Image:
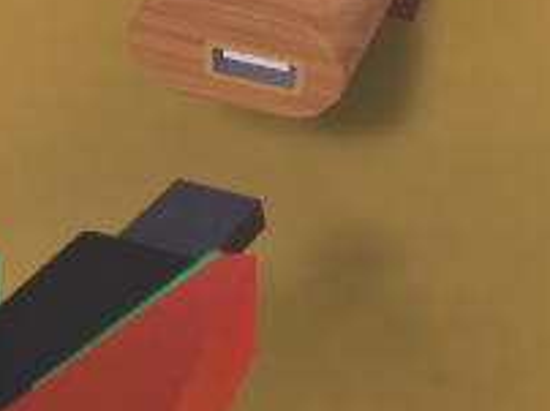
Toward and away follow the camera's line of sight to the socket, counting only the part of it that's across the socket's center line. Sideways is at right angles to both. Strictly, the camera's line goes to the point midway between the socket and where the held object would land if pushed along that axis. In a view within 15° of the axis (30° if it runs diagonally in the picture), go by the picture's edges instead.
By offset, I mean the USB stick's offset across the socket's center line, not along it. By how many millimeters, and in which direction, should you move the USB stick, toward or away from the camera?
5 mm away from the camera

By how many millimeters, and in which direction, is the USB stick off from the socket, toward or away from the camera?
5 mm toward the camera

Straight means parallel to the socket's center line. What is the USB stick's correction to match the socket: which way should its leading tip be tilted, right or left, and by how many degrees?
Left, 12 degrees

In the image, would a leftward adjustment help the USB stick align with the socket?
Yes

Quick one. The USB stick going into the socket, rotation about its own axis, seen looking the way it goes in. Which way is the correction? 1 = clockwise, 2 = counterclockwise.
1

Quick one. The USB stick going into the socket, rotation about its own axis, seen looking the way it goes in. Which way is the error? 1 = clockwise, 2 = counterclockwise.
2

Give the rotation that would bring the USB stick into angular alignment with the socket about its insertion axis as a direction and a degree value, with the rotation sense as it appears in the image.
clockwise 12 deg
